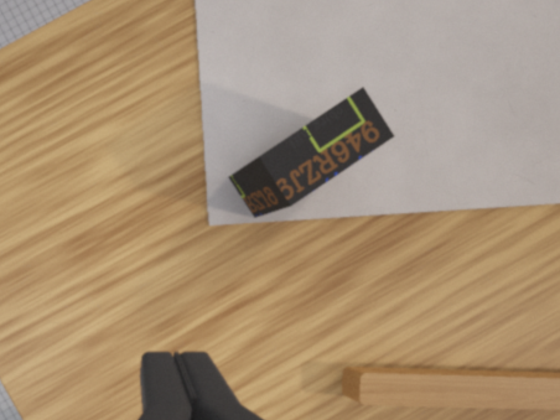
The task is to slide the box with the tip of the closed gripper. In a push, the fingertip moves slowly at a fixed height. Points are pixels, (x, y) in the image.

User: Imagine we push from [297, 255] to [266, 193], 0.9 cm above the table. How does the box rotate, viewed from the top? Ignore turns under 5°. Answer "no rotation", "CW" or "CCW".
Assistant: CW
